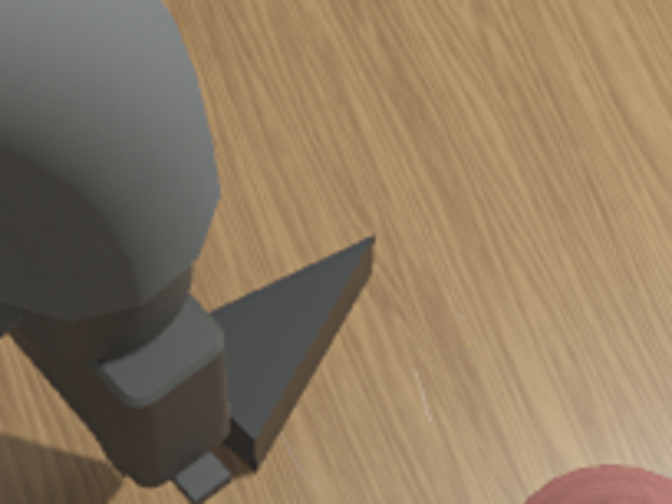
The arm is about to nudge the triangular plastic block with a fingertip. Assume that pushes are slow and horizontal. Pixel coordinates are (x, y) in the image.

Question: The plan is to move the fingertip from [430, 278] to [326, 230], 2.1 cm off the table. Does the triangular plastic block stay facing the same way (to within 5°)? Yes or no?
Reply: No

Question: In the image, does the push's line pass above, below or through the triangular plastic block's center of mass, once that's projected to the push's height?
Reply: Above it

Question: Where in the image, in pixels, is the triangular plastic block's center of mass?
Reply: [261, 355]

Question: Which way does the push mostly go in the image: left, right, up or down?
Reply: left
